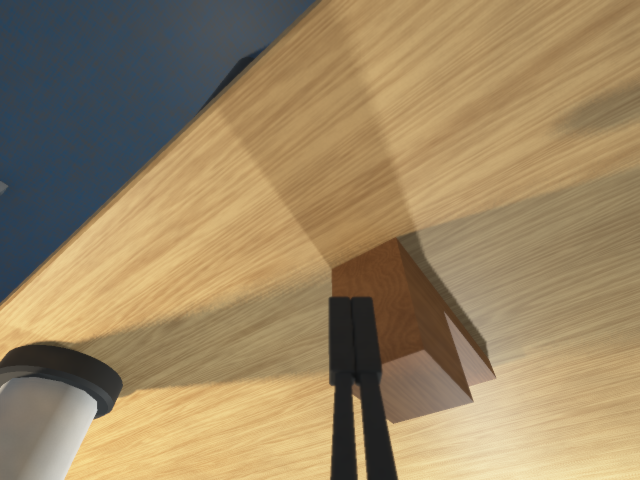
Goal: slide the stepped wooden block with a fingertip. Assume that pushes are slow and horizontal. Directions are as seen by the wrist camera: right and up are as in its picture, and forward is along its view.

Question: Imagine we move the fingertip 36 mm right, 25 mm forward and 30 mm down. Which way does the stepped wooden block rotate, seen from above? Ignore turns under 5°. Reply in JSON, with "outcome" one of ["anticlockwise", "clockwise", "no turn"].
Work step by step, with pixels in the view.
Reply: The push goes from (349, 304) to (425, 360).
In the view, it goes mostly right.
The center of mass is at (410, 335). Projected to the push's height, it's at (422, 392).
The push's line passes above the center of mass.
Pushing right, above the center of mass, turns it clockwise.
Answer: {"outcome": "clockwise"}
